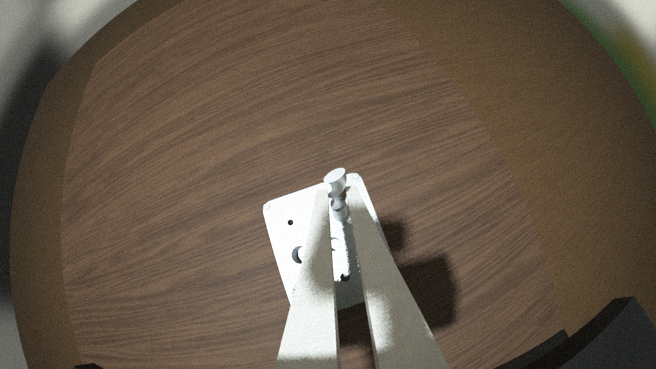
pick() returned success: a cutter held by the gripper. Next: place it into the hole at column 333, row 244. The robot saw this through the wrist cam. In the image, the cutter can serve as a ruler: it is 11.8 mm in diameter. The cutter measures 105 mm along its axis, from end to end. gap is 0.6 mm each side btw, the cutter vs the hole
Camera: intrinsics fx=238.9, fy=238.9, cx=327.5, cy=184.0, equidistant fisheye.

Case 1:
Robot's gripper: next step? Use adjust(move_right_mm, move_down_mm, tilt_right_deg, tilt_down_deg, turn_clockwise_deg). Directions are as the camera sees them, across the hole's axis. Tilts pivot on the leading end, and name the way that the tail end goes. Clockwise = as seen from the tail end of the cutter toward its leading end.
adjust(-6.4, 24.9, 0, 0, 0)
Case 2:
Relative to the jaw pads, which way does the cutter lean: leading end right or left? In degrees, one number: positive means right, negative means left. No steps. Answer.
0
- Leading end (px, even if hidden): (339, 215)
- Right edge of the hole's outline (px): (340, 243)
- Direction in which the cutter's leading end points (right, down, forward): [0.07, 0.31, 0.95]
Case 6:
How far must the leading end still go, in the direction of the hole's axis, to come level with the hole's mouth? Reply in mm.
Unclear from nearly end-on: about 0 to 15 mm. A look from the side would settle it.
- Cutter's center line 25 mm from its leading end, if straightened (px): (339, 209)
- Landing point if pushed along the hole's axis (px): (340, 217)
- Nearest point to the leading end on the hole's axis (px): (332, 243)
